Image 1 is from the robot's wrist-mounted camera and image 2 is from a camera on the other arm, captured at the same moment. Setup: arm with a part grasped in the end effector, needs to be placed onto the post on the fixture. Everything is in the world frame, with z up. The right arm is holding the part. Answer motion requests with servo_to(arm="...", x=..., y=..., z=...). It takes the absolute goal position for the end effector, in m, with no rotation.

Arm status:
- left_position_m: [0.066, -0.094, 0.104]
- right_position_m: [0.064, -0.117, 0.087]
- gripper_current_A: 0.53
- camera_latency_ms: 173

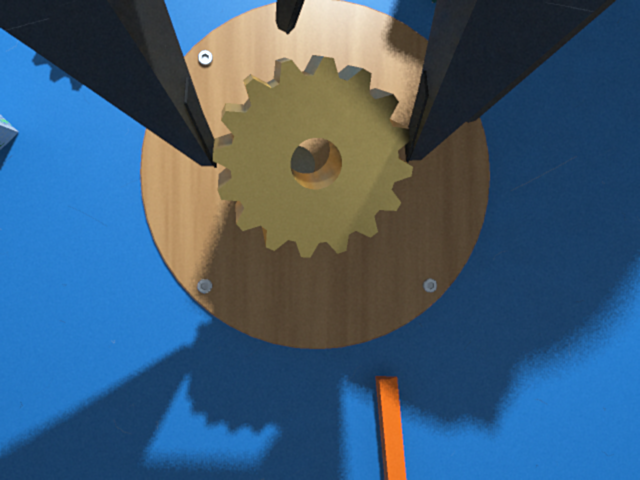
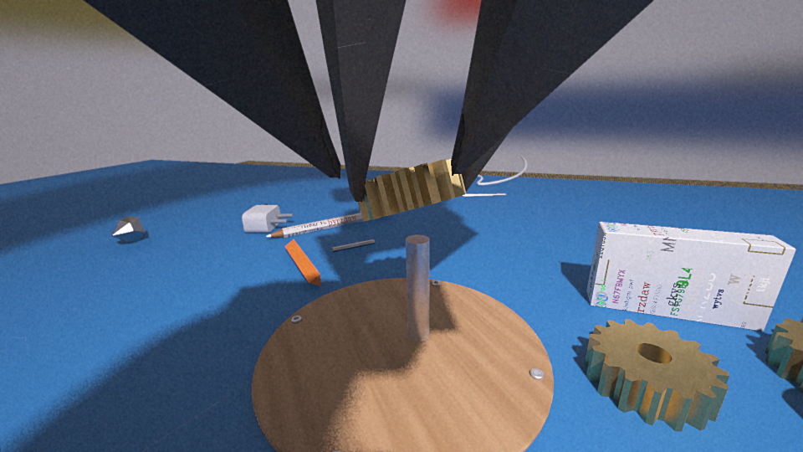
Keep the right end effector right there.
servo_to(arm="right", x=0.064, y=-0.117, z=0.087)
